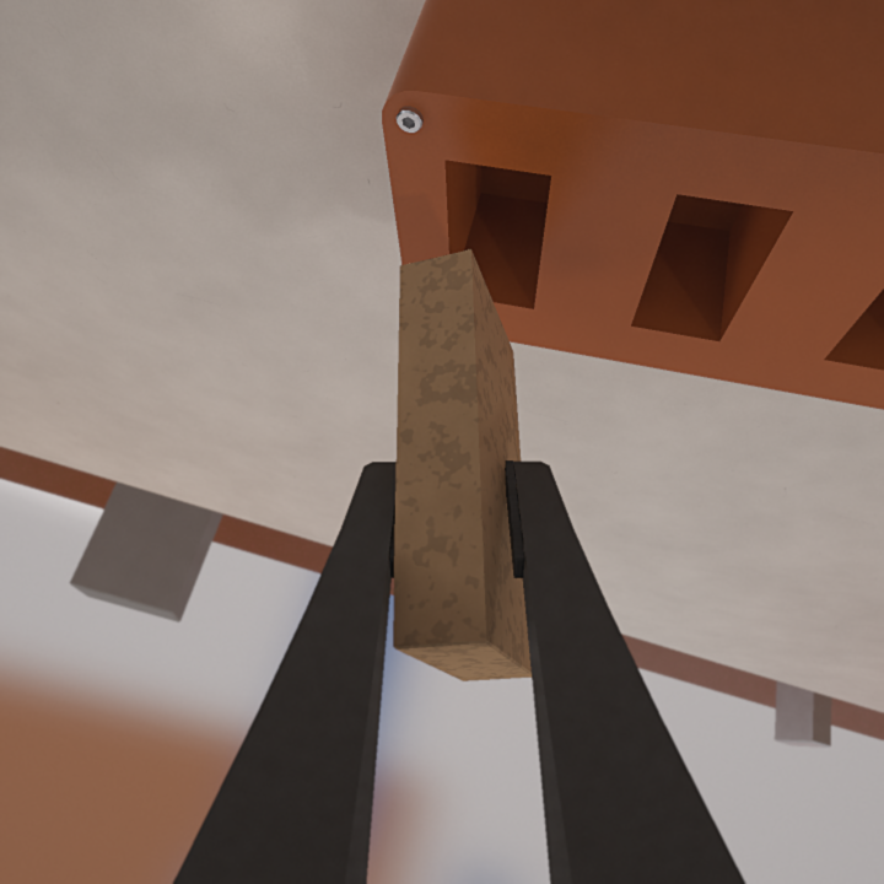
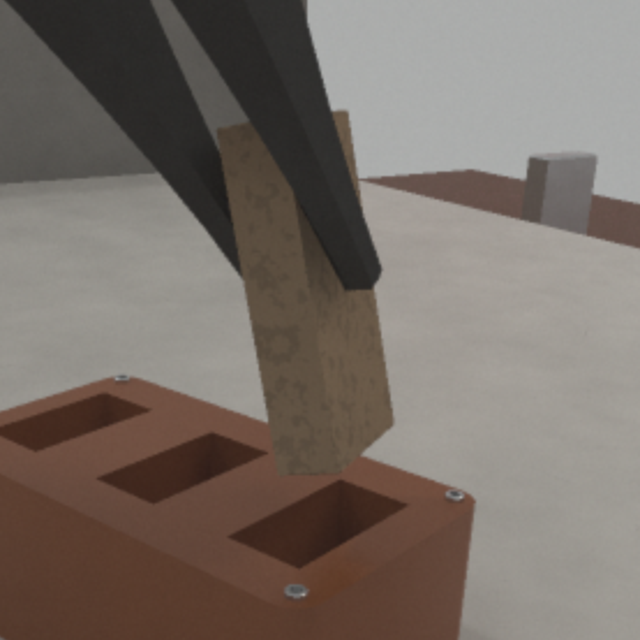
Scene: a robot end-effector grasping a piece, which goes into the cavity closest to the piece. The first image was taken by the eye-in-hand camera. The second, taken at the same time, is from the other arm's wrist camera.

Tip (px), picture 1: [461, 311]
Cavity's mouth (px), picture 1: [494, 243]
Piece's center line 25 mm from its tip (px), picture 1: [465, 421]
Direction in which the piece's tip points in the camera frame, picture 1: [-0.01, -0.89, 0.45]
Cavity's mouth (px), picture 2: [321, 520]
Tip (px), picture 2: [339, 449]
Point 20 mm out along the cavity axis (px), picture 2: [326, 436]
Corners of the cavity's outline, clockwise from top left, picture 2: [226, 536], [340, 479], [409, 504], [299, 569]
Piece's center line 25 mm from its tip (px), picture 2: [320, 334]
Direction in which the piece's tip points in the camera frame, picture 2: [0.17, 0.95, 0.25]
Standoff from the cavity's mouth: 17.6 mm
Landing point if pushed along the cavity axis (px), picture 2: [334, 523]
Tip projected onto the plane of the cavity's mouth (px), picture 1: [480, 244]
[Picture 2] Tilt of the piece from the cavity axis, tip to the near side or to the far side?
Near side
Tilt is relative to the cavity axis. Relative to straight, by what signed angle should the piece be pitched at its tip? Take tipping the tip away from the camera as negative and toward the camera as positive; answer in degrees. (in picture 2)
-8°
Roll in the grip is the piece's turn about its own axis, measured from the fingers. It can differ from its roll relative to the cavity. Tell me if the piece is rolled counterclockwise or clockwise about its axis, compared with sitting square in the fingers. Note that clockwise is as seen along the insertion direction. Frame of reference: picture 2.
Counterclockwise
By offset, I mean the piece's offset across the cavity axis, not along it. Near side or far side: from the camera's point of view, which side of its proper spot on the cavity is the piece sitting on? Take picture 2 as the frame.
Near side
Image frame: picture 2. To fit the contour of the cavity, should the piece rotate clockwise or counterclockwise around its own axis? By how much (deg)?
16° clockwise
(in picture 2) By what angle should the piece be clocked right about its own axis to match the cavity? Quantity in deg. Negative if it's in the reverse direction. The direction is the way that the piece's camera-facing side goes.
-16
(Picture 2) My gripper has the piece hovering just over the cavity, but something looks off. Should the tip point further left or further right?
Further left.
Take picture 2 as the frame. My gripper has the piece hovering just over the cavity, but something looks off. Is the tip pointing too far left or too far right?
Too far right.
